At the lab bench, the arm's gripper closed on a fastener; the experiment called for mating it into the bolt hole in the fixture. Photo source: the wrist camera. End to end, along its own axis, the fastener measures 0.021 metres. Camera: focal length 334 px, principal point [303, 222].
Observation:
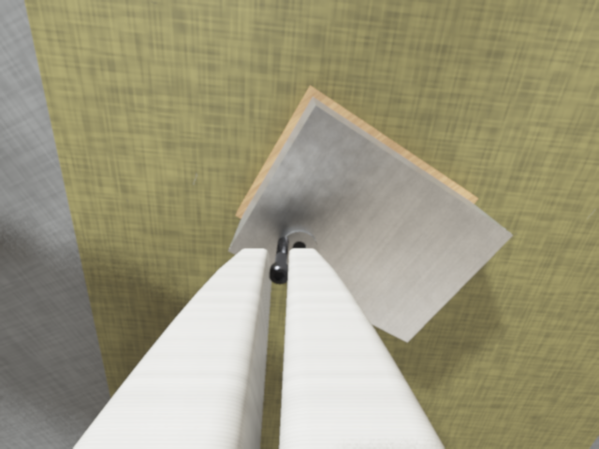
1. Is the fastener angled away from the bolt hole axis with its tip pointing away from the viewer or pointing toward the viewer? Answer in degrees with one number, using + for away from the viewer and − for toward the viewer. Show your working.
If it were straight, the fastener would be seen about 28° from end-on
It's seen about 28° from end-on
Its back end leans 28 - 28 = 0°
=> 0
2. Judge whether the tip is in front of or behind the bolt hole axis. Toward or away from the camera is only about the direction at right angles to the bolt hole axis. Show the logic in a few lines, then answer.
Tip at [283, 241], bolt hole at [299, 247]
Gap along the axis ≈ 0.2 mm
Pushed straight in, it lands at [283, 241]
Its miss has a component of 4.8 px toward the viewer
Scale that way ≈ 2.53 px/mm
Offset = 4.8 / 2.53 = 1.9 mm
=> in front
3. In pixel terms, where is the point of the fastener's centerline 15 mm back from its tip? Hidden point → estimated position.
[280, 264]
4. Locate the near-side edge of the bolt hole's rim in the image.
[299, 241]
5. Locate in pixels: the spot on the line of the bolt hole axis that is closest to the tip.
[299, 247]
